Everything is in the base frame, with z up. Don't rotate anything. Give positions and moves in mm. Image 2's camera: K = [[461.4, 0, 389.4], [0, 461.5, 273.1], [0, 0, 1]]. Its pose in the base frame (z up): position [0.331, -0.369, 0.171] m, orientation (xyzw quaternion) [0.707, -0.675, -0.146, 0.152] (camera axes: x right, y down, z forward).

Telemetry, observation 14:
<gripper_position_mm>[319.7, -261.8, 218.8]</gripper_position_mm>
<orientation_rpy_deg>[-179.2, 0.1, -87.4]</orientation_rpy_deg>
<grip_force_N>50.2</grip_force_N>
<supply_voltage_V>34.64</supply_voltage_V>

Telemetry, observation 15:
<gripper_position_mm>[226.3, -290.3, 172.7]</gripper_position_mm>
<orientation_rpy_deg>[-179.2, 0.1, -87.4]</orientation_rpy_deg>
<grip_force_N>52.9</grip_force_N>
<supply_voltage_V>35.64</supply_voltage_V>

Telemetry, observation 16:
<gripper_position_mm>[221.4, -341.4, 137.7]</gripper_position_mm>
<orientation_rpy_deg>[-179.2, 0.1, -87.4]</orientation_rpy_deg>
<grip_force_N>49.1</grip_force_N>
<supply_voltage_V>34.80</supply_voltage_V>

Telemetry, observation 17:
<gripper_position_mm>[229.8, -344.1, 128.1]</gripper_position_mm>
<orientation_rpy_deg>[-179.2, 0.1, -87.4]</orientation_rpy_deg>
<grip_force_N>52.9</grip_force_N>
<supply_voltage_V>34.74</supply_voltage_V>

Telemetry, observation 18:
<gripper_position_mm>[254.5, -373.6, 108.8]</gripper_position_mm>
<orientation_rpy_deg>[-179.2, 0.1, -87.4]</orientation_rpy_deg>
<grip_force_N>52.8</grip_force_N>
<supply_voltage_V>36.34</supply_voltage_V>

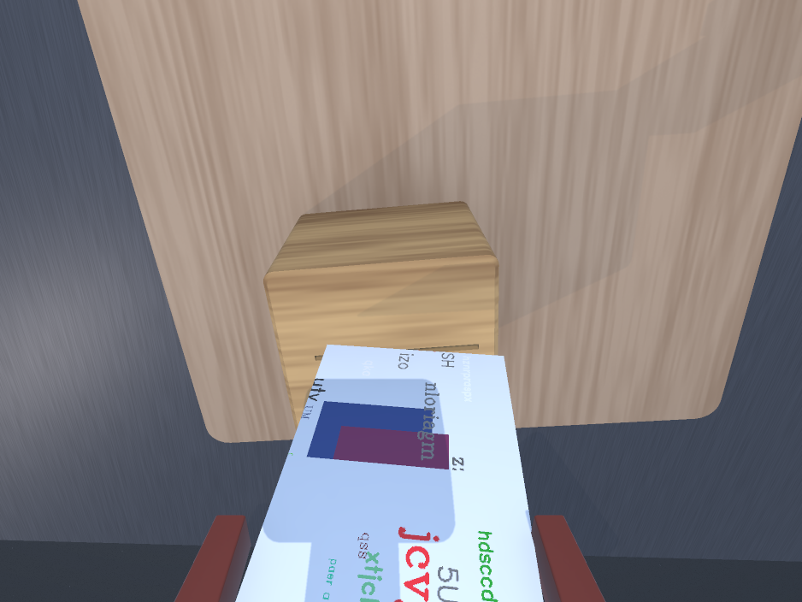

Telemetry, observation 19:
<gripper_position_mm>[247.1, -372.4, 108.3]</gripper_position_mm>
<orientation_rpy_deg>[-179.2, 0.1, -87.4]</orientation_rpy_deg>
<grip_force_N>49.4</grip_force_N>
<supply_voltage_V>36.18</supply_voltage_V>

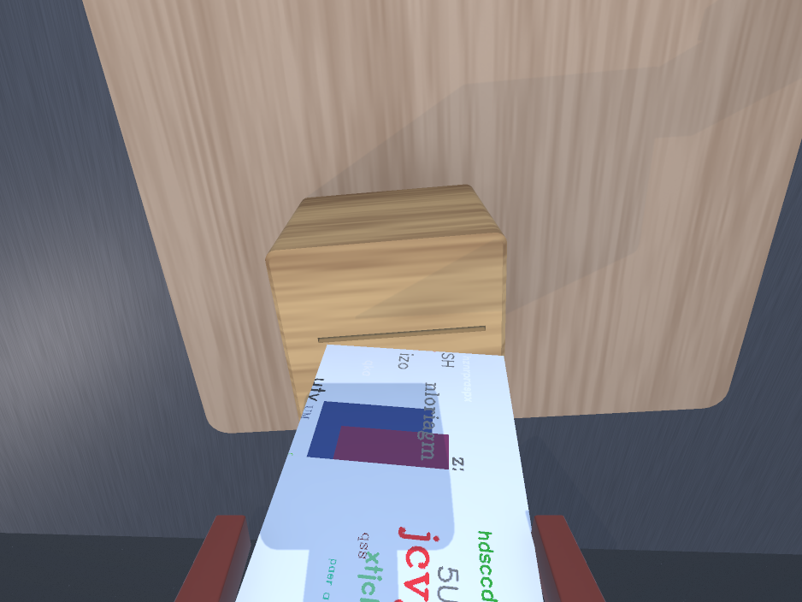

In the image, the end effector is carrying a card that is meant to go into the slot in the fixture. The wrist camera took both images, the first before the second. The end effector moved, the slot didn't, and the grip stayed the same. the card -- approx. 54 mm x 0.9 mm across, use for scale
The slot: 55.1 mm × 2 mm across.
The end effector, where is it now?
[247.1, -372.4, 108.3]
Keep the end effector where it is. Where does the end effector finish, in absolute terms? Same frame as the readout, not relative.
[247.1, -372.4, 108.3]
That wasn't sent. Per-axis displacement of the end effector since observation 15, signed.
[20.8, -82.1, -64.4]
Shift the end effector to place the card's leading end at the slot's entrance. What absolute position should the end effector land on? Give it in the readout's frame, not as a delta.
[246.3, -368.8, 97.8]
